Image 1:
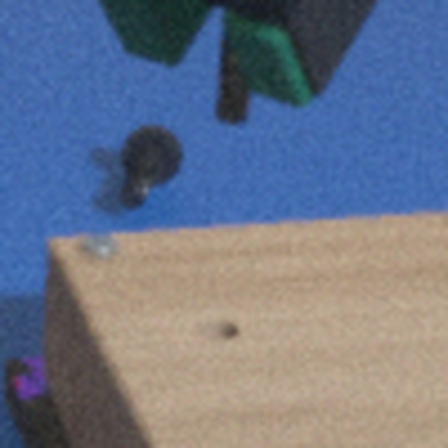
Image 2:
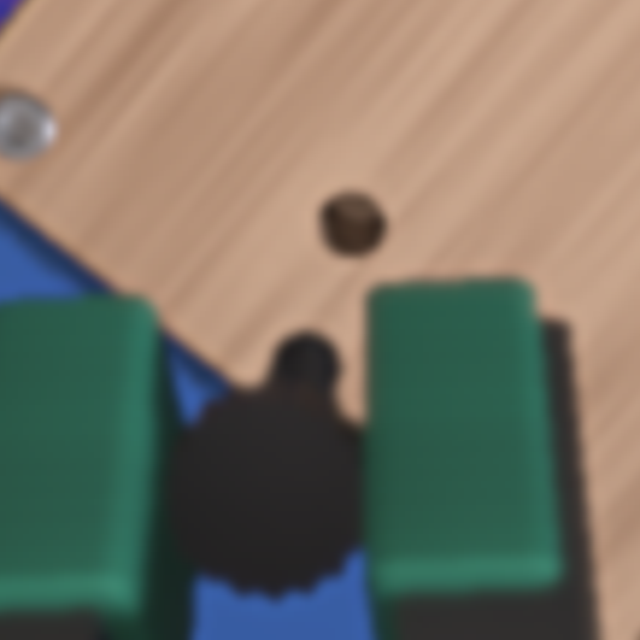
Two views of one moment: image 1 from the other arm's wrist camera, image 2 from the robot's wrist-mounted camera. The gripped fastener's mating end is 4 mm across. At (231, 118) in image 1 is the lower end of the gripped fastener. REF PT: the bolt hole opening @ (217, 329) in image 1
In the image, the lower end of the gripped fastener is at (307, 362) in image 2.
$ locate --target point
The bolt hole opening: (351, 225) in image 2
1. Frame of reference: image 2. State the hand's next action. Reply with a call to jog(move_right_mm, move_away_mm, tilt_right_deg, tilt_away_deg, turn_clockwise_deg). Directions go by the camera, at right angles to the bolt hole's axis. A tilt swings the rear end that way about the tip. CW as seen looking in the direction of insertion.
jog(0.4, -0.1, 0, 0, 0)
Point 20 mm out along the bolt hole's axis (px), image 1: (230, 178)
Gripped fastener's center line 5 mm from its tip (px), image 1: (235, 78)
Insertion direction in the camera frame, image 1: [0.02, 0.87, 0.49]
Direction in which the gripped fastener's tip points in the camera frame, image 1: [0.02, 0.87, 0.48]
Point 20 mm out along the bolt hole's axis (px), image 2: (326, 317)
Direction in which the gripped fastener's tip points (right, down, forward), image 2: [0.03, -0.16, 0.99]
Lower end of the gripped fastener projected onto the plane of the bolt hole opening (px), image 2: (345, 224)
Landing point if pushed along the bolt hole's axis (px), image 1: (214, 328)
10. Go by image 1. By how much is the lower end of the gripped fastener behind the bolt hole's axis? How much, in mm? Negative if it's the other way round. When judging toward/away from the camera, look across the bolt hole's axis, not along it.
0.2
